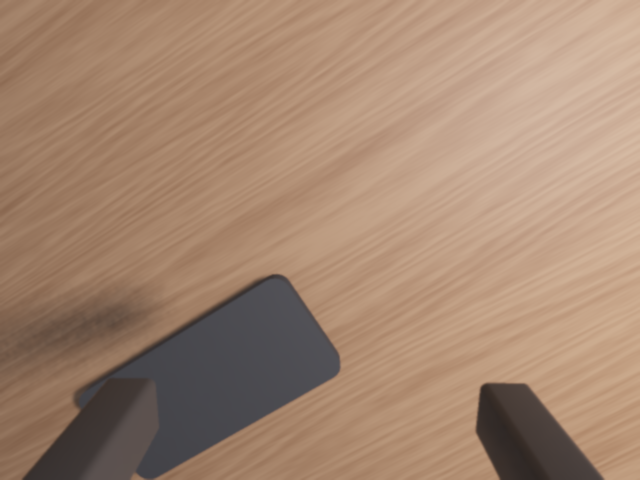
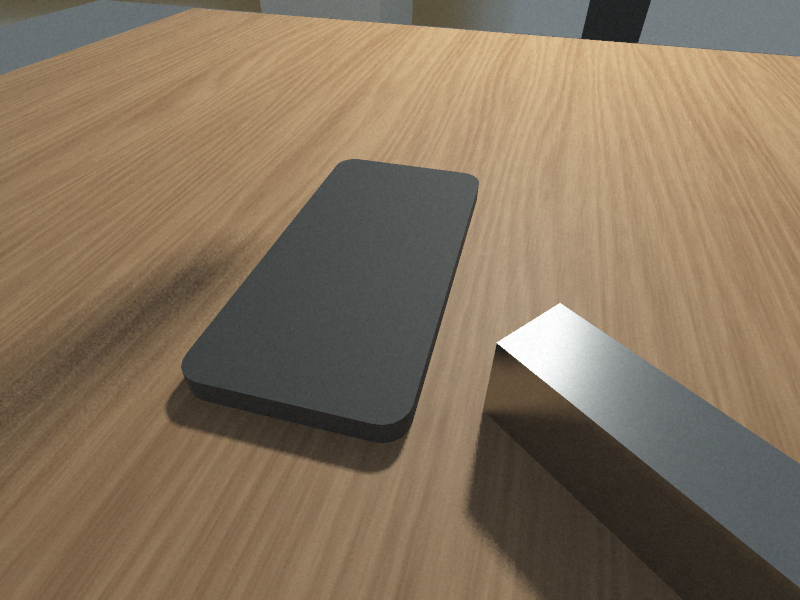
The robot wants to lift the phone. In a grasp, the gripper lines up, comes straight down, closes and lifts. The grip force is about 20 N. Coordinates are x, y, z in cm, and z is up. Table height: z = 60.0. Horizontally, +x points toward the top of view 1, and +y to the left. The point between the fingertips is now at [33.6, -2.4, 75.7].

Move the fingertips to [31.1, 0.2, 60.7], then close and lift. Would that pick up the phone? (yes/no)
no

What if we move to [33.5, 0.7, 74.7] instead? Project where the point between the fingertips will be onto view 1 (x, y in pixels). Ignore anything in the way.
[189, 386]

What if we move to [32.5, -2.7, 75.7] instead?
[332, 449]

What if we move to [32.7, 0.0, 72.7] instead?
[235, 371]

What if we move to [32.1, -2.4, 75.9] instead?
[317, 469]

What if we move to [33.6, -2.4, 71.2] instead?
[318, 321]

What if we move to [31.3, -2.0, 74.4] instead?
[300, 454]

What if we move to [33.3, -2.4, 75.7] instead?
[317, 420]

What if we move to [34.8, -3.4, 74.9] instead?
[361, 341]
